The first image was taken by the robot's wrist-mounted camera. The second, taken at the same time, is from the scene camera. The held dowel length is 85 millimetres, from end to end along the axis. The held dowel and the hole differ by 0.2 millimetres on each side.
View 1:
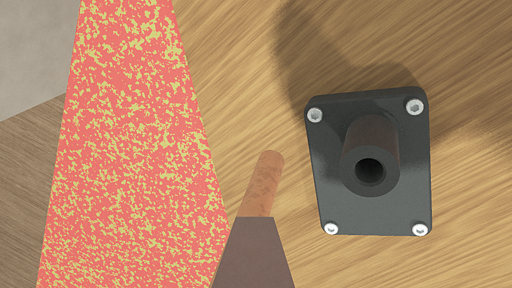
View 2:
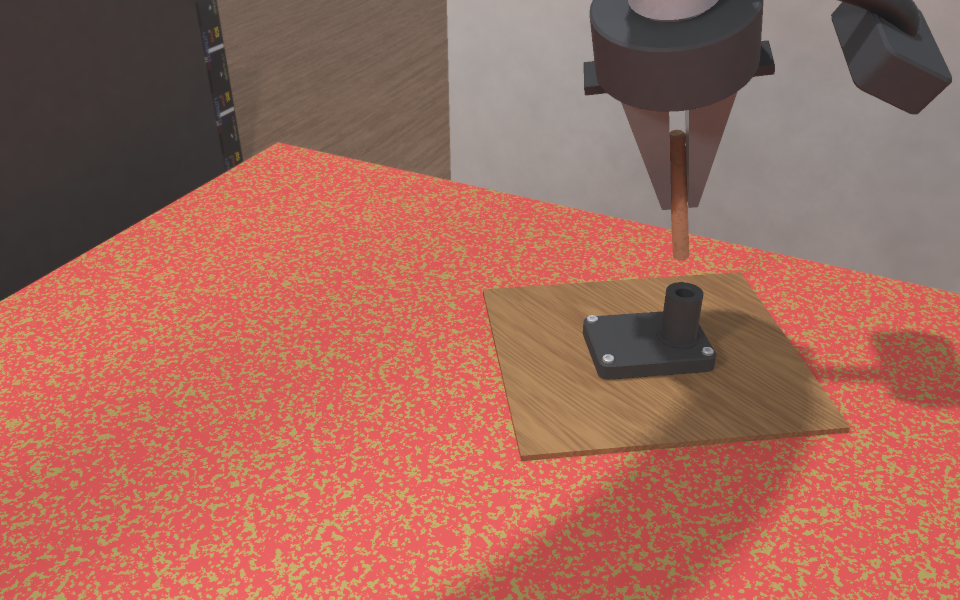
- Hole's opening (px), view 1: (368, 172)
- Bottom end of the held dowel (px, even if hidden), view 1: (272, 158)
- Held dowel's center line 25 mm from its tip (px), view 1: (257, 203)
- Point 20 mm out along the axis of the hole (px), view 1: (366, 201)
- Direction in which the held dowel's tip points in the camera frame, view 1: [0.23, -0.56, 0.80]
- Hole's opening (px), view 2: (684, 291)
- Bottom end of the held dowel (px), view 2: (681, 257)
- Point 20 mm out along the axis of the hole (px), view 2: (689, 262)
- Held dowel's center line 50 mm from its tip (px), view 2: (678, 186)
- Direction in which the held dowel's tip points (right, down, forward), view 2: [0.17, 0.80, 0.57]
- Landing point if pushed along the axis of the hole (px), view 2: (680, 260)
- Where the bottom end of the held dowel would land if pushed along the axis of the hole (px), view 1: (274, 155)
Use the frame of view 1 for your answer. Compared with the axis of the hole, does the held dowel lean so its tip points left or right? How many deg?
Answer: Left, 4 degrees
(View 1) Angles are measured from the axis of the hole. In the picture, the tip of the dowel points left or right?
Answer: left
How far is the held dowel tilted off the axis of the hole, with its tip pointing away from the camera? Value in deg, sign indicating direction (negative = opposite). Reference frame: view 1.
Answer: -9
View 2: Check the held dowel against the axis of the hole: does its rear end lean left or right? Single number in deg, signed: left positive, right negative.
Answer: 9
